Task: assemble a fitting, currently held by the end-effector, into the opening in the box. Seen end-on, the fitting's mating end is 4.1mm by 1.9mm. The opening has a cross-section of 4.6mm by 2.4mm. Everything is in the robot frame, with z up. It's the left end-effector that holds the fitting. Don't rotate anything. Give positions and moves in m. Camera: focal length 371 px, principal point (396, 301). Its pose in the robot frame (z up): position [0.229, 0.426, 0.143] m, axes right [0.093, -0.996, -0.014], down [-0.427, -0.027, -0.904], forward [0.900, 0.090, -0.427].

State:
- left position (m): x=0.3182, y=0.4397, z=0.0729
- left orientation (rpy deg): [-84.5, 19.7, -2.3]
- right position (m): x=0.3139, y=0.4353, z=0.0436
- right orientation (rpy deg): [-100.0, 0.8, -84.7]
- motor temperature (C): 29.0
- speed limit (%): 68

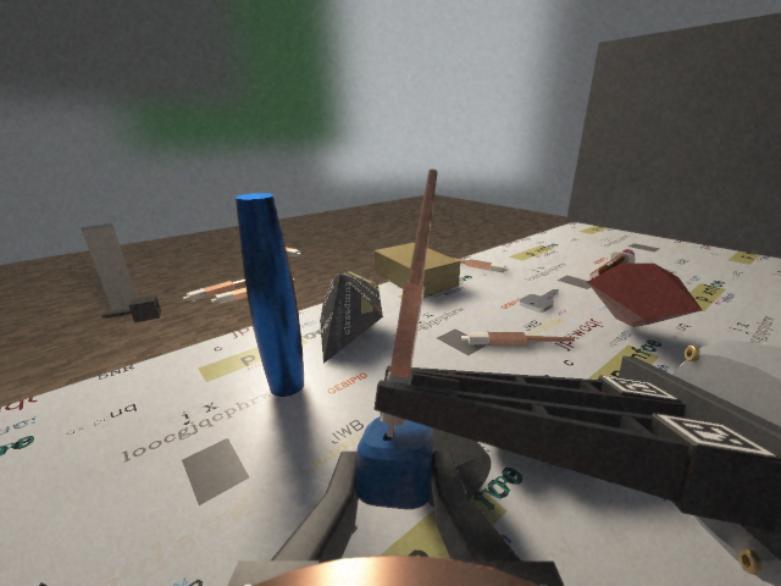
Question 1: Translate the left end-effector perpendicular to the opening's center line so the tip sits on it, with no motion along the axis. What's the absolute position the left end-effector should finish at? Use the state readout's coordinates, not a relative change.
x=0.3174, y=0.4406, z=0.0732

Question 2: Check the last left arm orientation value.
[-84.5, 19.7, -2.3]

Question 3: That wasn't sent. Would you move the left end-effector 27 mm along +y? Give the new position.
x=0.3182, y=0.4667, z=0.0729
